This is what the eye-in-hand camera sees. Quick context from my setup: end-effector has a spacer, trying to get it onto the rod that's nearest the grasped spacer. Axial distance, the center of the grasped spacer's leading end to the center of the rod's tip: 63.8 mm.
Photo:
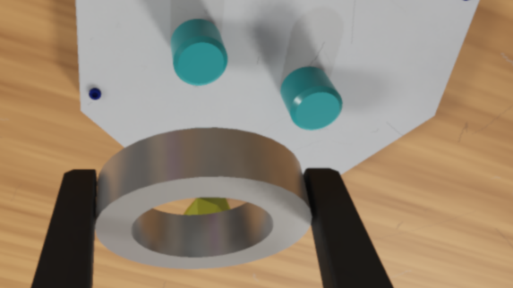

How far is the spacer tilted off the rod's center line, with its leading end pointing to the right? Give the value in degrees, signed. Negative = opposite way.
+5
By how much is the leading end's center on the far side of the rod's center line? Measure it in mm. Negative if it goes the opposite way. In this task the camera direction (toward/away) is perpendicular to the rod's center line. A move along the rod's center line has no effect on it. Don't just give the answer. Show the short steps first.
Leading end at (197, 185), rod at (200, 63)
Gap along the axis ≈ 63.8 mm
Pushed straight on, it lands at (176, 51)
Its miss has a component of 17.0 px nearer to the camera
Scale that way ≈ 2.97 px/mm
Offset = 17.0 / 2.97 = 5.7 mm
Answer: -5.7
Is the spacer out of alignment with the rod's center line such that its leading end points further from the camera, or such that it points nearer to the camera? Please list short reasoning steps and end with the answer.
If it were straight, the spacer would be seen about 40° from end-on
It's seen about 61° from end-on
Its back end leans 61 - 40 = 21° further from the camera, so its leading end points nearer to the camera
Answer: Nearer
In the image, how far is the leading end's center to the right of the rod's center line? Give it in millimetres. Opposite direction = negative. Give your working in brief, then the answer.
Leading end at (197, 185), rod at (200, 63)
Gap along the axis ≈ 63.8 mm
Pushed straight on, it lands at (176, 51)
Its miss has a component of 21.3 px to the left
Scale that way ≈ 3.3 px/mm
Offset = 21.3 / 3.3 = 6.5 mm
Answer: -6.5
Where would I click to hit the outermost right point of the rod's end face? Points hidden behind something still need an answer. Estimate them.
(223, 58)
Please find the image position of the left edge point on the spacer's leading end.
(101, 195)
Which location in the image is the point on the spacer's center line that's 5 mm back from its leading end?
(199, 207)
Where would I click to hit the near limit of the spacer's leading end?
(179, 128)
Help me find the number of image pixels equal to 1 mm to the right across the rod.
3.3
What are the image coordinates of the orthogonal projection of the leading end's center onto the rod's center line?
(233, 200)
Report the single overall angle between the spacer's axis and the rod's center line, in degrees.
21°
